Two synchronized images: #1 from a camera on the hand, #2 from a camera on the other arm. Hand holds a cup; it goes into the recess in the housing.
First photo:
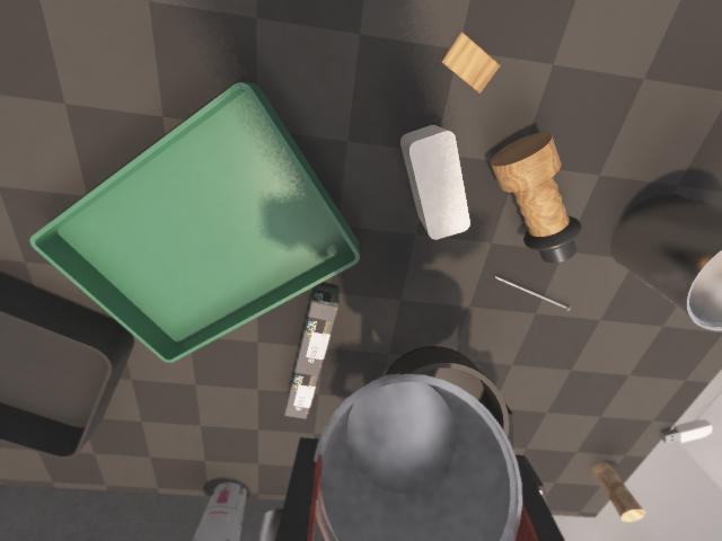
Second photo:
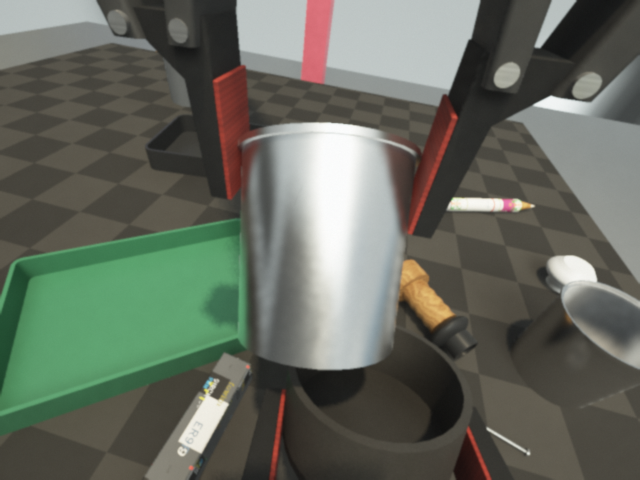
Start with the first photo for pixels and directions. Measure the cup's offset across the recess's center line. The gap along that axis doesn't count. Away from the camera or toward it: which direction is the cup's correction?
Away from the camera.

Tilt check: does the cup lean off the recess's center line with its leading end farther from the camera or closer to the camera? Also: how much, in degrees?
farther, 16°

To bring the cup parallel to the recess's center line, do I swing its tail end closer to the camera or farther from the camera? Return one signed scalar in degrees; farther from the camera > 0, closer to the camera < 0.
16

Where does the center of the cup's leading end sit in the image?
(400, 432)

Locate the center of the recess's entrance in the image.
(444, 424)

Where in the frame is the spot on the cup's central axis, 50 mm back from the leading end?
(410, 467)

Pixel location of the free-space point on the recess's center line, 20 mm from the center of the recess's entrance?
(455, 447)

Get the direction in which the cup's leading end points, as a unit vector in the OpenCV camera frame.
[0.07, 0.23, 0.97]

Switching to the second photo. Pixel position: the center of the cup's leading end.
(315, 334)

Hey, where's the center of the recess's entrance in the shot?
(376, 366)

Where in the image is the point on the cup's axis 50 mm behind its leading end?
(325, 192)

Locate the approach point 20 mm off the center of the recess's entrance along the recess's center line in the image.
(385, 317)

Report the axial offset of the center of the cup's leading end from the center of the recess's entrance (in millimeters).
9.5 mm

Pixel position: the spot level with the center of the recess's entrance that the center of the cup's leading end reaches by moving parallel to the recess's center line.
(312, 356)

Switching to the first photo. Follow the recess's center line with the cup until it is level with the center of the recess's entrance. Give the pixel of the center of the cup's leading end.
(398, 422)
